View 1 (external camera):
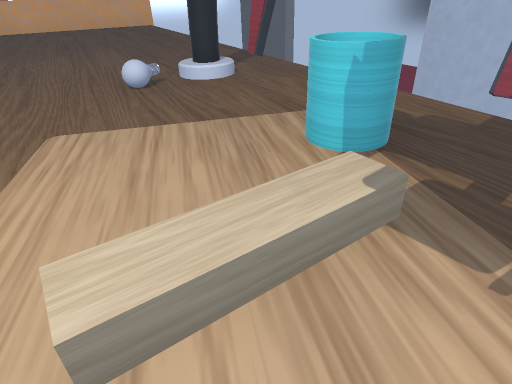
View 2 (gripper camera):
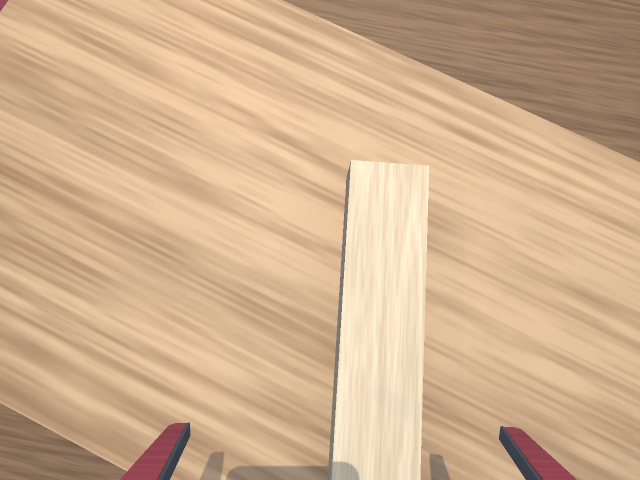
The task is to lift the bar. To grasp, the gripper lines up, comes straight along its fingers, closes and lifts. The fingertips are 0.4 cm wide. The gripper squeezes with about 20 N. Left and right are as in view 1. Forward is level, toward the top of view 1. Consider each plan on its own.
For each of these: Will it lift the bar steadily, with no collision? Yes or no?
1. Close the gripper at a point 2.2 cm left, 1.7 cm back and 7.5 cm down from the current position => Yes
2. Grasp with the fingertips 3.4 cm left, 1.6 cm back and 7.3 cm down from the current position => Yes
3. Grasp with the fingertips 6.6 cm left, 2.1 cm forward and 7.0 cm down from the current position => No
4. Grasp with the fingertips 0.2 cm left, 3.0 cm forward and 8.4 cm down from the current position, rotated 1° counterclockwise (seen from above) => Yes
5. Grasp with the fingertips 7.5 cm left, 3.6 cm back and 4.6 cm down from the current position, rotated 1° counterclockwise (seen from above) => No
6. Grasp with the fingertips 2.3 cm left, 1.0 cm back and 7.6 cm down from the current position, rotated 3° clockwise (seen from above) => Yes
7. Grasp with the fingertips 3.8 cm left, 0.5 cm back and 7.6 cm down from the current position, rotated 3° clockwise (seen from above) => Yes
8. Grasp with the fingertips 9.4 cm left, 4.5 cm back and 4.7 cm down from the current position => No
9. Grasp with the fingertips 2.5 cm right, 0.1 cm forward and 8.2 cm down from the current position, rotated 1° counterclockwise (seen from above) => No
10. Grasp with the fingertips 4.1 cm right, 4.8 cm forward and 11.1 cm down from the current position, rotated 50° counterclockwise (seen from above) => No
